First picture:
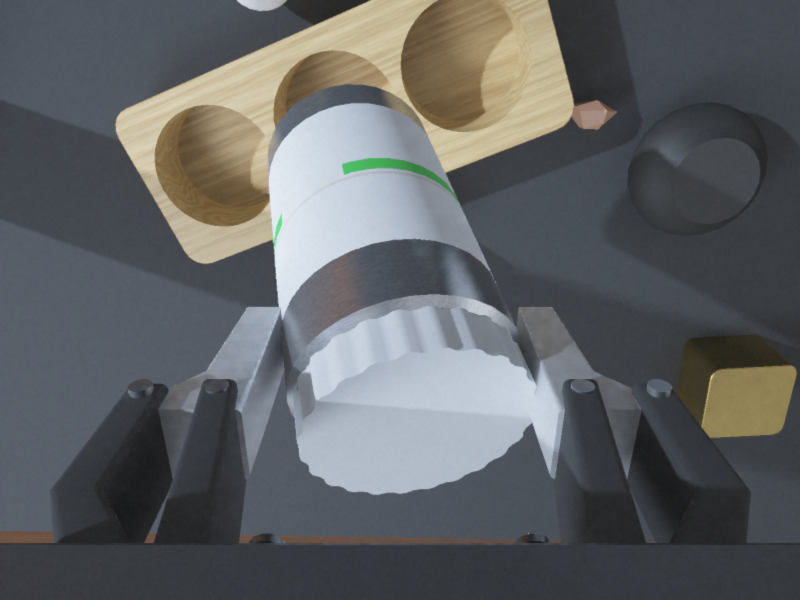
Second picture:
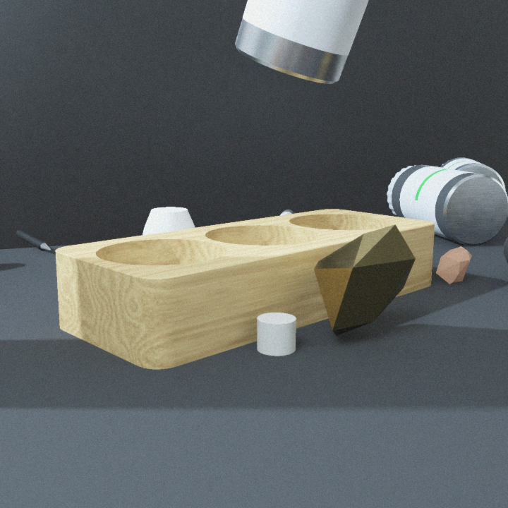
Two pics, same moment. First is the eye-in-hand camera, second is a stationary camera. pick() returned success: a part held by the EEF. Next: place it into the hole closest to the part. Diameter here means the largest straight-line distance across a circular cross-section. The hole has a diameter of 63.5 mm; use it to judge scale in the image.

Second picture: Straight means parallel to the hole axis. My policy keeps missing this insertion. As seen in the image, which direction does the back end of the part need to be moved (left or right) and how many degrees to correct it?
Left, 18 degrees

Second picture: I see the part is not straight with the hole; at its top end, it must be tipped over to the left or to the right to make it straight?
It must be tipped to the left.

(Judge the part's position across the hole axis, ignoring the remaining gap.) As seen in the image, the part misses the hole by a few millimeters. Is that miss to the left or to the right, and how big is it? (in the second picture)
To the right, 12.2 mm

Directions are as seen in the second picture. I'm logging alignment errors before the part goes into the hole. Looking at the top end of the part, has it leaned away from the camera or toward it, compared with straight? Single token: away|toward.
toward

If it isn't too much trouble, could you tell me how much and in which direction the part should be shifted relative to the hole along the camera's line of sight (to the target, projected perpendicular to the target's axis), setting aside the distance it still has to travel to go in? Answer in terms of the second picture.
5.1 mm toward the camera

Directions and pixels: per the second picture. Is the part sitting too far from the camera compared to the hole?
Yes
